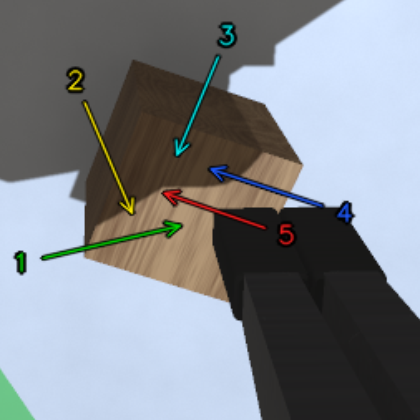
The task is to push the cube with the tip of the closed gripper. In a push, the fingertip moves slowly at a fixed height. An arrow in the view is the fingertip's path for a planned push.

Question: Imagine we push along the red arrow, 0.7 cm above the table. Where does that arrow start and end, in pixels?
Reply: From (265, 228) to (164, 193)

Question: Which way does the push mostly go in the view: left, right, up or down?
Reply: left

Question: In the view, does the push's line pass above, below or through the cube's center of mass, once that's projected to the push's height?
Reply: Below it

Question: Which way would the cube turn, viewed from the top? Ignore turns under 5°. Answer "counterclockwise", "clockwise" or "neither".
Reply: clockwise
